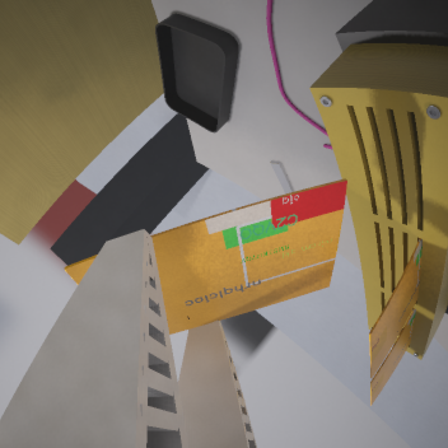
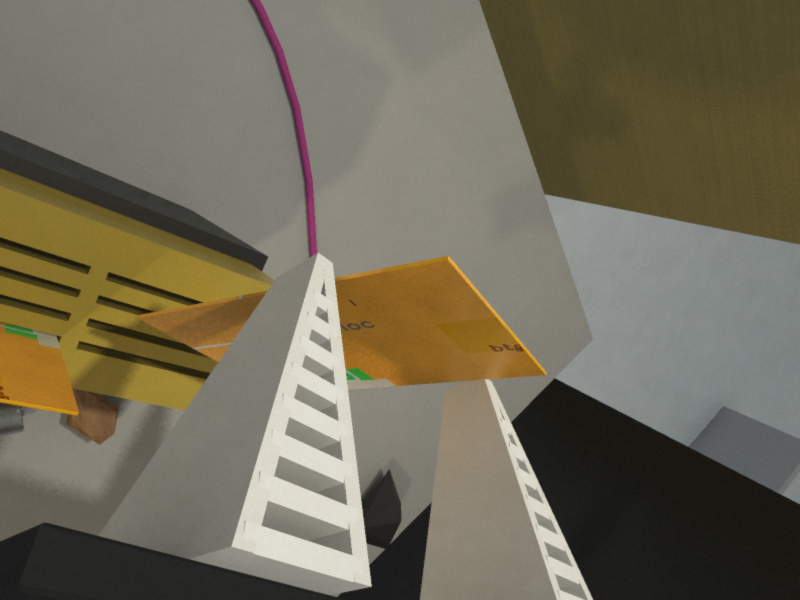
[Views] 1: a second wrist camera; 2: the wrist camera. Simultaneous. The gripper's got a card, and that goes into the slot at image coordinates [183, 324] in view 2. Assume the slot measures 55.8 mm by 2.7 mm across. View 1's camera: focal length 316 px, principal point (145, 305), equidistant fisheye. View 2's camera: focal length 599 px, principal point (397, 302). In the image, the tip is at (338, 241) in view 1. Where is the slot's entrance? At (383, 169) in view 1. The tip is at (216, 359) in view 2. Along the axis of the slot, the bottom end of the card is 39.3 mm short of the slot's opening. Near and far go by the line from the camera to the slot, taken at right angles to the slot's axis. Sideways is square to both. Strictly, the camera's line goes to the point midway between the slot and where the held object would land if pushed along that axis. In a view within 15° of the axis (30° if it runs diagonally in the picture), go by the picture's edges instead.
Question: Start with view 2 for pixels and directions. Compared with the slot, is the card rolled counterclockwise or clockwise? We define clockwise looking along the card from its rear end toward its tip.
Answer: Clockwise

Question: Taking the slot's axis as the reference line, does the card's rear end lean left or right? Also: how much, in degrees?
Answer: 29° right

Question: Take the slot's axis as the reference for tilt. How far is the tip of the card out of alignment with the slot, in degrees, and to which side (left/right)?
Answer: 29 degrees, left

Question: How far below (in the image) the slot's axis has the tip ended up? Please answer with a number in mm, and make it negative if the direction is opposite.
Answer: -2.9

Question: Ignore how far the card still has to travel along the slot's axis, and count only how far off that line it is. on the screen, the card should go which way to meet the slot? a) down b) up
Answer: a

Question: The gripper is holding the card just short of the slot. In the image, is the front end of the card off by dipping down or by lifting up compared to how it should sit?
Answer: down

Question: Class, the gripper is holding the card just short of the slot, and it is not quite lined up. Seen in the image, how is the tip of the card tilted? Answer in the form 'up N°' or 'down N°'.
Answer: down 17°

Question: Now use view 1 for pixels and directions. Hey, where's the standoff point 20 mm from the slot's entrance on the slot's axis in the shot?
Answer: (364, 202)

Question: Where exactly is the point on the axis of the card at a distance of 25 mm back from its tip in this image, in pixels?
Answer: (273, 261)

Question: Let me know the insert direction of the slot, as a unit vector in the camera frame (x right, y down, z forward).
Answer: [0.65, -0.76, -0.01]

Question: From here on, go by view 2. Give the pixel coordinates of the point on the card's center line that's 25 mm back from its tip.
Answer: (283, 351)

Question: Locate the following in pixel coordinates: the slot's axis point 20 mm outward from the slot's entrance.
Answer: (200, 344)

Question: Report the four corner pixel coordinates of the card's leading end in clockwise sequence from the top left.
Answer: (142, 317), (275, 390), (274, 393), (141, 320)

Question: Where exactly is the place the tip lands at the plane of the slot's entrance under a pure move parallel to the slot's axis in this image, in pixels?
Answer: (179, 316)

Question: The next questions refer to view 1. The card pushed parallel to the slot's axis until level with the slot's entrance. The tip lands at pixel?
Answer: (379, 173)

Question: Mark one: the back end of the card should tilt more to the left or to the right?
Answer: right

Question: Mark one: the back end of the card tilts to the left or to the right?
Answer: left
